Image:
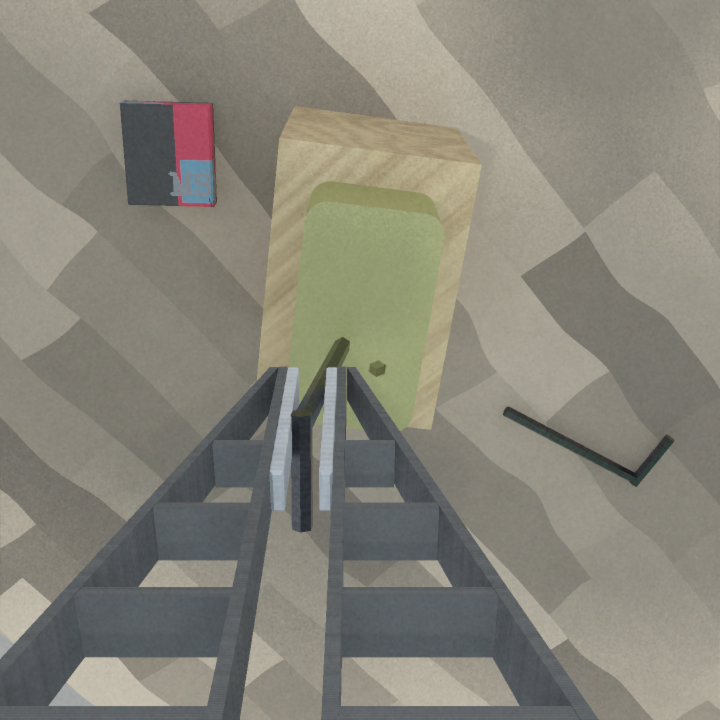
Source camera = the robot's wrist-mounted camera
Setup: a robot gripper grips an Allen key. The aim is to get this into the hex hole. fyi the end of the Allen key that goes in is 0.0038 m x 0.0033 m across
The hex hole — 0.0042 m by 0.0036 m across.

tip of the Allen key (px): (342, 344)
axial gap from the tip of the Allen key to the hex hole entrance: 1.4 mm
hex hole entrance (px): (377, 369)
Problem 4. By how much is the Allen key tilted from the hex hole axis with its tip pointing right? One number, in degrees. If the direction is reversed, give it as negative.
6
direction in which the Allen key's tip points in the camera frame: [0.11, -0.25, 0.96]
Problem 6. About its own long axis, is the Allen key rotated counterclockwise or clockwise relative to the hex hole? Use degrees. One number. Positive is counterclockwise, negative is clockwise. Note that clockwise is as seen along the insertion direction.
7
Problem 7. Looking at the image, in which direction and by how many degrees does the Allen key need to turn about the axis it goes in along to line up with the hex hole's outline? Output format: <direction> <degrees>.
clockwise 7
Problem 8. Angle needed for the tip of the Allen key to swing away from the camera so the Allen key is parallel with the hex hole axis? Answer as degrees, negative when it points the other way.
-9
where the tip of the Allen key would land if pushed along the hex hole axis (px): (342, 342)
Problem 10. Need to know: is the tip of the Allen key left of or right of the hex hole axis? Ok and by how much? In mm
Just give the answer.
left, 7.8 mm
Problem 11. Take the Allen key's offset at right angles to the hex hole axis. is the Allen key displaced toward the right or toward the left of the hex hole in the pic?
toward the left
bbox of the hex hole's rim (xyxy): [369, 361, 385, 377]
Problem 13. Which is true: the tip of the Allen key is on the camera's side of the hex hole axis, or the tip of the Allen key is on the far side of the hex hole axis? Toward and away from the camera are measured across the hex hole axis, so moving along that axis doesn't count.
camera's side
